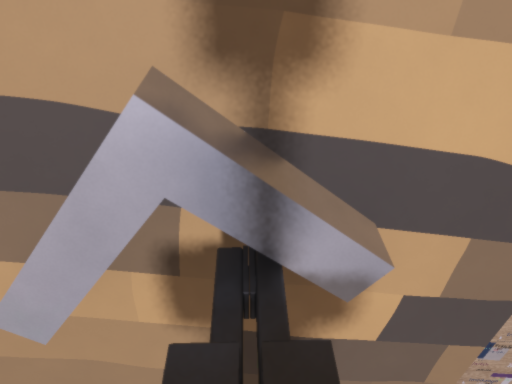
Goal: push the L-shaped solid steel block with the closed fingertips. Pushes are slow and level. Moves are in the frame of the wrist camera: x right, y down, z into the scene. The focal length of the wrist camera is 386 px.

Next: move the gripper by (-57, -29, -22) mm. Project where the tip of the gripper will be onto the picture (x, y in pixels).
(87, 187)

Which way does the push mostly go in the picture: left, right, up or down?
left

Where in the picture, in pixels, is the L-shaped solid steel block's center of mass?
(170, 219)

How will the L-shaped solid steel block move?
It slides along with almost no turn.
